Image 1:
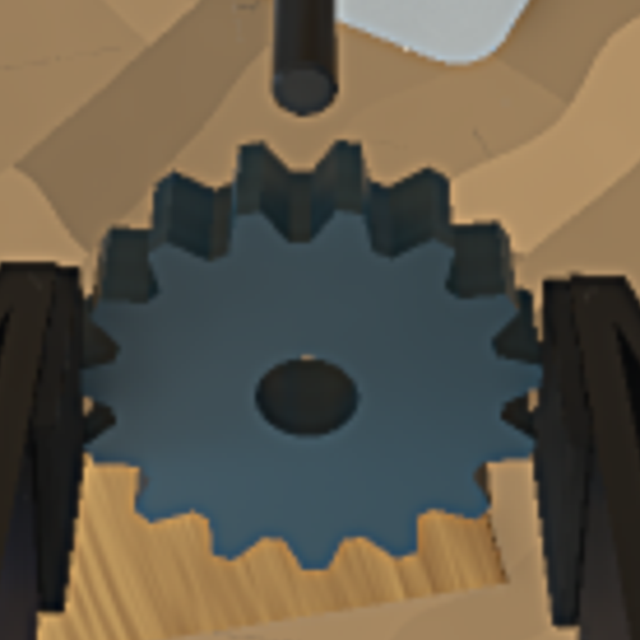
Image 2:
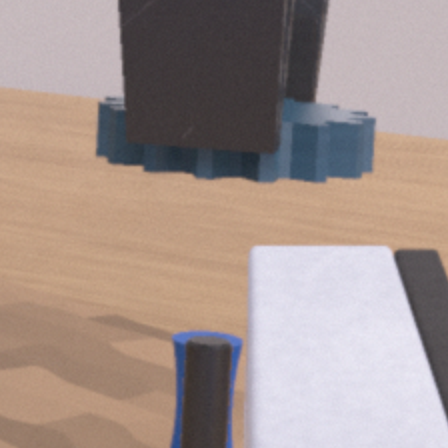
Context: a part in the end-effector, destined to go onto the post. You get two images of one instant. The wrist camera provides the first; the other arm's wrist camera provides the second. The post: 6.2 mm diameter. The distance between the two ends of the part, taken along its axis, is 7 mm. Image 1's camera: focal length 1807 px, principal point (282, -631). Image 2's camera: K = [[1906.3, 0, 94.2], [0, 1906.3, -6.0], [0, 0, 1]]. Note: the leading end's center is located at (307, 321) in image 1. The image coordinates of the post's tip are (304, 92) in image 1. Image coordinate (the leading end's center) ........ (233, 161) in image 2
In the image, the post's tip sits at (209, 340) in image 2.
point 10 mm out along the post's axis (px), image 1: (303, 174)
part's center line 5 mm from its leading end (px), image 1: (307, 374)
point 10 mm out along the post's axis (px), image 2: (213, 264)
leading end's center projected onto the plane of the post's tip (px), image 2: (223, 340)
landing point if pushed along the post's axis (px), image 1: (309, 108)
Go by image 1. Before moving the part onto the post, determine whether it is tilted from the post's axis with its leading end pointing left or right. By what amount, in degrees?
0.0 deg
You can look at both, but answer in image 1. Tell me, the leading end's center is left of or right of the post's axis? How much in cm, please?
right, 0.05 cm
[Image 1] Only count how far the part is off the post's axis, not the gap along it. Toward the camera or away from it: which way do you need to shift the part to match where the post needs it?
Toward
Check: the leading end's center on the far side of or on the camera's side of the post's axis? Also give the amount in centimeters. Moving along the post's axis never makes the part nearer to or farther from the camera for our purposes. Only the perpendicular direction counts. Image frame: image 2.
far side, 0.03 cm
